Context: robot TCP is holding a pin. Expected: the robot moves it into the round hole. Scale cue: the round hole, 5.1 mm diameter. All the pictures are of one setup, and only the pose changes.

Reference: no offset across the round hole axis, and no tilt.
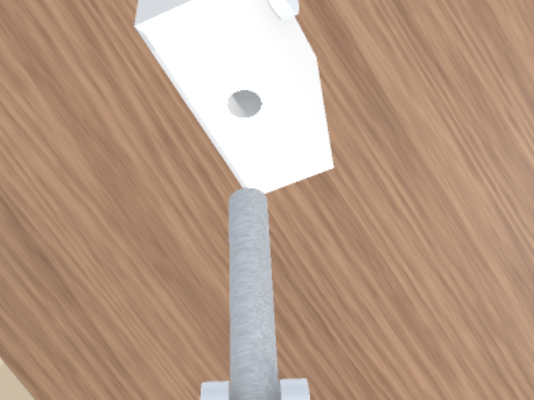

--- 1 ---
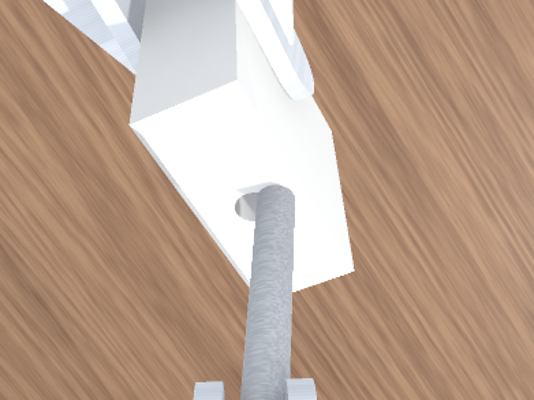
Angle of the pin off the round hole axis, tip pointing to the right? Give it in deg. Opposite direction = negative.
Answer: 5.2
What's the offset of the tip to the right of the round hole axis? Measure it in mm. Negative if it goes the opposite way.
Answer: 2.8
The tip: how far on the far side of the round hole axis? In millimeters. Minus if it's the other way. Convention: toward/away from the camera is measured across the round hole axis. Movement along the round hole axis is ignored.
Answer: -1.9
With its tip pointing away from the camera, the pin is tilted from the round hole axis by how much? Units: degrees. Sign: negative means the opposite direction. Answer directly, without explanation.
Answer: -0.6
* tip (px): x=276, y=199
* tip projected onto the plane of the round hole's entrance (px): x=275, y=194

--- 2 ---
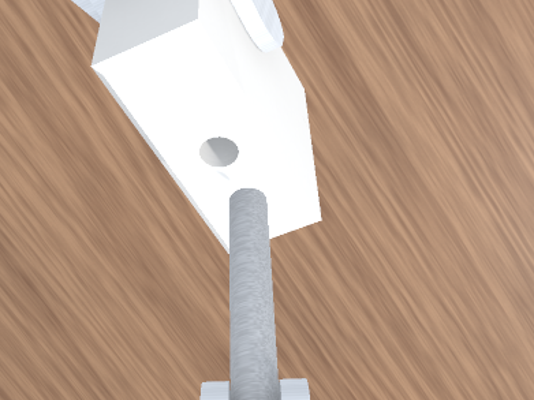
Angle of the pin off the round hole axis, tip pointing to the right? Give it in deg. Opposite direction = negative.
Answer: 0.0
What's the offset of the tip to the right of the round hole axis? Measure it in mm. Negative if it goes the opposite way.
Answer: 3.6
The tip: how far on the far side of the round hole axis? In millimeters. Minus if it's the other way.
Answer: 4.1
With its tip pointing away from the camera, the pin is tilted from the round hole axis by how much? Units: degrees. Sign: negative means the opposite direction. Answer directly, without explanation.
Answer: 0.0
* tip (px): x=247, y=201
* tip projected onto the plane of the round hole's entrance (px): x=247, y=175

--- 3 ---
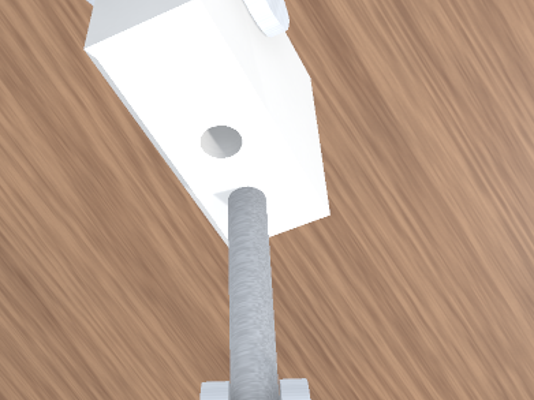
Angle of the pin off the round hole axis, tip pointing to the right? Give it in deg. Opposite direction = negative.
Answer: -0.1
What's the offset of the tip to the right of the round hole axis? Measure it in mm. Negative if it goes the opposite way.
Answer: 3.1
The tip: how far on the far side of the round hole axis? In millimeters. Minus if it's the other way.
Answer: 9.6
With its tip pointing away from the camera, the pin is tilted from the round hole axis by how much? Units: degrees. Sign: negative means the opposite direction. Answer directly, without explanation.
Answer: -0.2
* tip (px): x=247, y=200
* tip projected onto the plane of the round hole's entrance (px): x=247, y=200

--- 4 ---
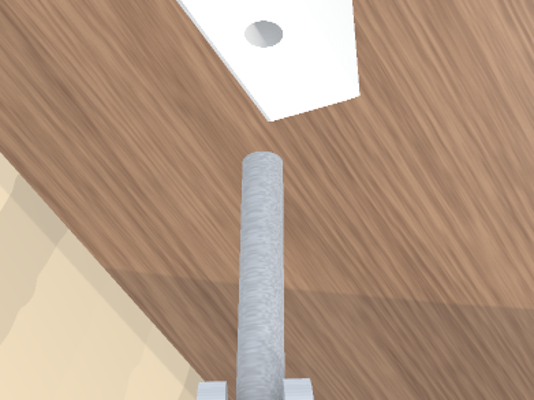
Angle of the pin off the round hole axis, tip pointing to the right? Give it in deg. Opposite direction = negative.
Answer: 0.0
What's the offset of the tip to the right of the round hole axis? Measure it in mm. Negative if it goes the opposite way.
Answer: 0.1
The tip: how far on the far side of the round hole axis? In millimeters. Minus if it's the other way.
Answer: 3.5
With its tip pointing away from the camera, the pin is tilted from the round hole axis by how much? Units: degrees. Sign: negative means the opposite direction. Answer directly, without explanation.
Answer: 0.0
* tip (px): x=262, y=163
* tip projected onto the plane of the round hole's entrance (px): x=263, y=52

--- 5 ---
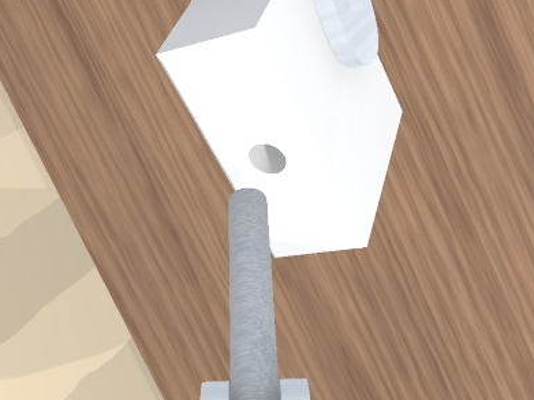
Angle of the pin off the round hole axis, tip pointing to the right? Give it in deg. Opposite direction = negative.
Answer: -17.1
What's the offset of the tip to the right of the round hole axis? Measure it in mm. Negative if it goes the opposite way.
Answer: -0.1
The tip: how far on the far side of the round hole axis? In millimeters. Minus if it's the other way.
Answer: 2.3
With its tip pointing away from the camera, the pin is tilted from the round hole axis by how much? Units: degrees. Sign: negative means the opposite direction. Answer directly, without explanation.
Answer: 6.7
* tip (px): x=247, y=201
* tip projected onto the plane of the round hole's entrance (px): x=261, y=170

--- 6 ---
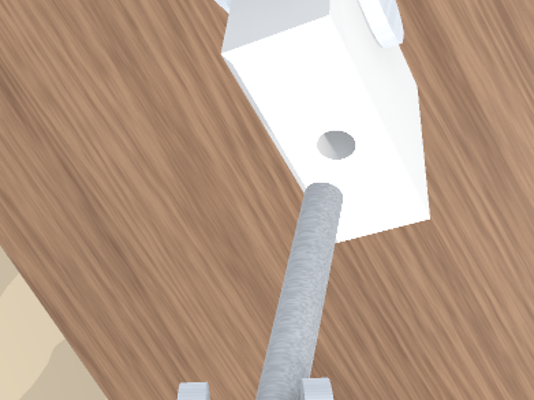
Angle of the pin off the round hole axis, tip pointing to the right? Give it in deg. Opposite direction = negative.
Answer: 7.1
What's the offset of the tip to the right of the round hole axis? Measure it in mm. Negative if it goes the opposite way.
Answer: -1.4
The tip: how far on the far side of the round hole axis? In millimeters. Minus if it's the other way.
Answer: 1.5
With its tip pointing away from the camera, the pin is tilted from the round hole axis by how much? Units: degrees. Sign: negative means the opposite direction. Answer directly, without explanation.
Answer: -1.3
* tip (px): x=323, y=196
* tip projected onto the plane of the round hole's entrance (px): x=325, y=153

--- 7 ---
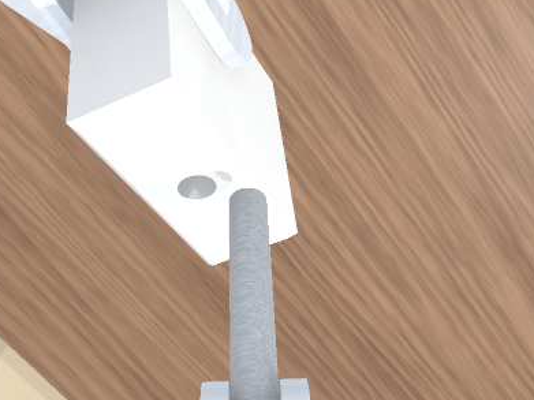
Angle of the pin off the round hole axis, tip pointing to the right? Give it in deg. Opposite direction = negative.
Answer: 3.7
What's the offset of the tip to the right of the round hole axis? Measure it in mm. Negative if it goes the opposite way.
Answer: 6.4
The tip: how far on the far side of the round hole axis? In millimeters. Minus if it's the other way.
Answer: -1.5
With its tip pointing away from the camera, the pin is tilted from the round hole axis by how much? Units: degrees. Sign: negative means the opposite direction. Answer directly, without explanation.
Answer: 9.4
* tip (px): x=247, y=201
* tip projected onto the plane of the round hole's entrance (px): x=244, y=175
